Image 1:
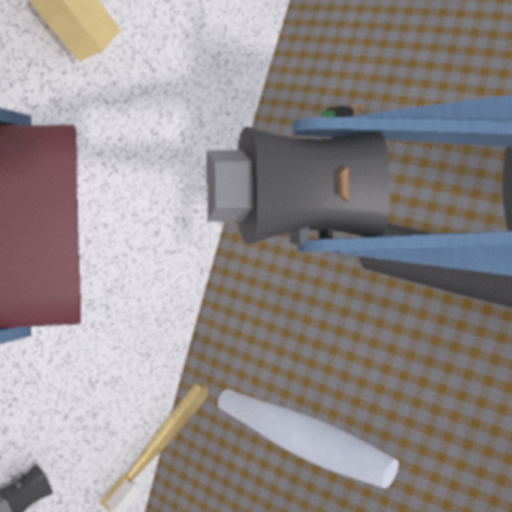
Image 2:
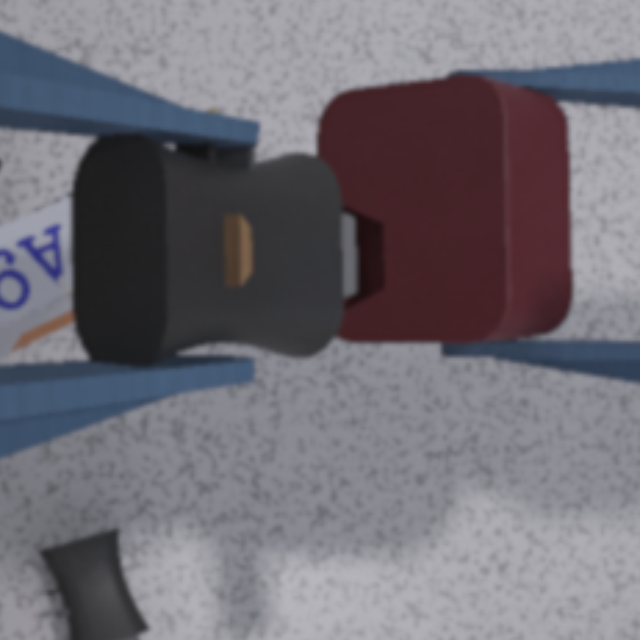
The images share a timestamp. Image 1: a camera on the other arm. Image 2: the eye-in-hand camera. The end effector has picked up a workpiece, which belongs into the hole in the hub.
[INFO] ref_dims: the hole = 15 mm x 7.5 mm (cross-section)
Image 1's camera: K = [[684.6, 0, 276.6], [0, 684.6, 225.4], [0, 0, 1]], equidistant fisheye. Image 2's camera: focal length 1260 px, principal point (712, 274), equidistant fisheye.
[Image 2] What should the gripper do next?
Move the workpiece 13.7 mm away from the viewer. Then guide it straight in.
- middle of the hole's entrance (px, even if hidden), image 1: (71, 193)
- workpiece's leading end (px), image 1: (210, 185)
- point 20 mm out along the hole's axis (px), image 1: (169, 191)
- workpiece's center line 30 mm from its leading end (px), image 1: (354, 184)
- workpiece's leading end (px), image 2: (332, 256)
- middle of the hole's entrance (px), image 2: (361, 256)
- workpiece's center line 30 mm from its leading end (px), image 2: (149, 252)
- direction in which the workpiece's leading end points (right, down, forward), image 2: [0.33, 0.00, 0.94]
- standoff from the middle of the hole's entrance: 25.4 mm
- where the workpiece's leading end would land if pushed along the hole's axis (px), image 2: (446, 258)
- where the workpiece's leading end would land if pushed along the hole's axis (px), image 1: (75, 187)
